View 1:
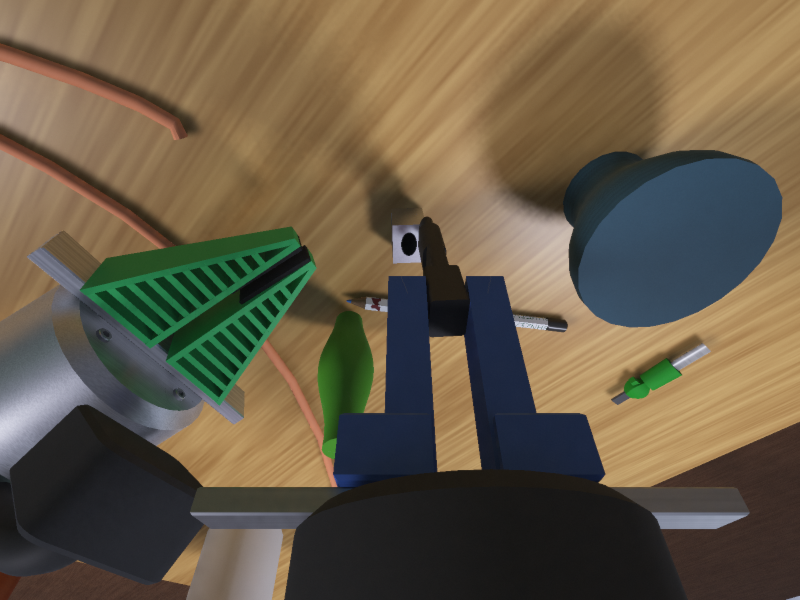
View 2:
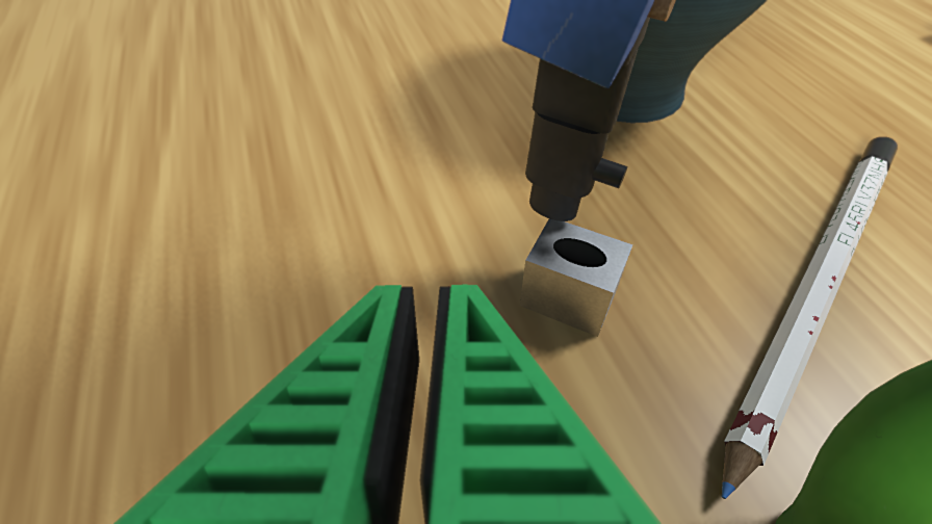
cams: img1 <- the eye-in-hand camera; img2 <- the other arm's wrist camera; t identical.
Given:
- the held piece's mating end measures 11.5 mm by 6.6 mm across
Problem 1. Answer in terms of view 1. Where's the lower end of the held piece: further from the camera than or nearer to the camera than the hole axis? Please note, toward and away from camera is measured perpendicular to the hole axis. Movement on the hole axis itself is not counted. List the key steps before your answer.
View 1: tip at x=426, y=227, hole at x=409, y=244
View 2: tip at x=552, y=209, hole at x=579, y=252
Let g be the gap along the axis, d the offset away from view 1's camera, and s the offset to the right in view 1
s ≈ 9.0 mm
In view 1 it looks -6.1 mm out along the axis: 0.5 g + 0.87 d - 0.04 s = -6.1
In view 2 it looks 8.2 mm out along the axis: 0.67 g + 0.02 d + 0.74 s = 8.2
Solving: g = 2.5 mm, d = -8.1 mm
Final answer: nearer
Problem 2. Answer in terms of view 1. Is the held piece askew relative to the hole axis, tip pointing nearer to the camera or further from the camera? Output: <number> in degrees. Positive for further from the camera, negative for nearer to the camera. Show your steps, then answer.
If it were straight, the held piece would be seen about 28° from end-on
It's seen about 30° from end-on
Its rear end leans 30 - 28 = 2° further from the camera, so its tip points nearer to the camera
Final answer: -2
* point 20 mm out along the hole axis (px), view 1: x=412, y=268
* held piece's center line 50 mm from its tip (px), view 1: x=443, y=299
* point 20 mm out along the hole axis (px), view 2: x=596, y=184
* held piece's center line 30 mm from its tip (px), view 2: x=577, y=95
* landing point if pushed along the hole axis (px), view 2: x=551, y=217
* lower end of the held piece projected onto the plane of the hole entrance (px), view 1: x=425, y=224
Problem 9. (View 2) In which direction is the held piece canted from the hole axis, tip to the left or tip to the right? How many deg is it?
left, 2 deg
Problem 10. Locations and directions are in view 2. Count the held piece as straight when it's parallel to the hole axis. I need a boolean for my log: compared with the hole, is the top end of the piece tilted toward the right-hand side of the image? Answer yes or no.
yes
